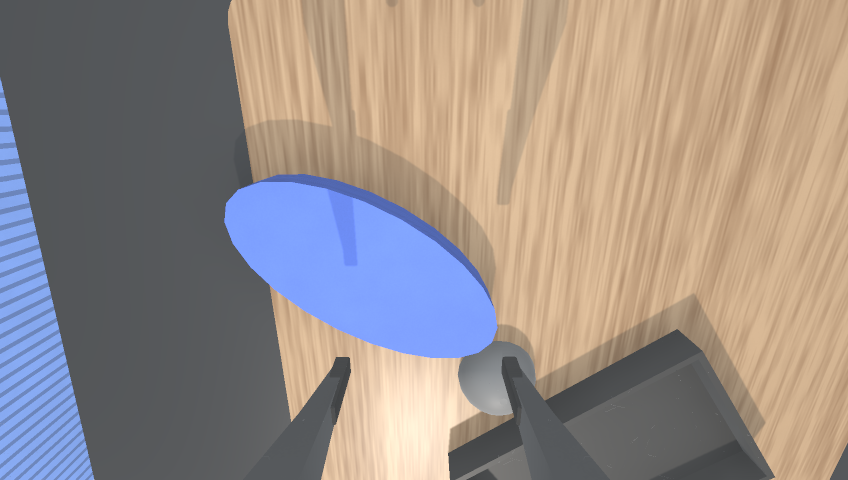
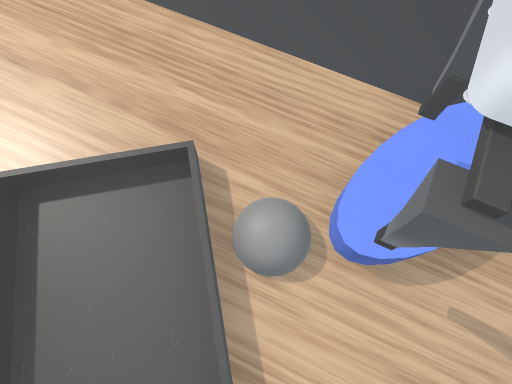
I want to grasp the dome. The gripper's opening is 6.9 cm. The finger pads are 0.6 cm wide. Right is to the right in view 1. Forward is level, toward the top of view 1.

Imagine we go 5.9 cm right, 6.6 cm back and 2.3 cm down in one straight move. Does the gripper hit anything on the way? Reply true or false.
false
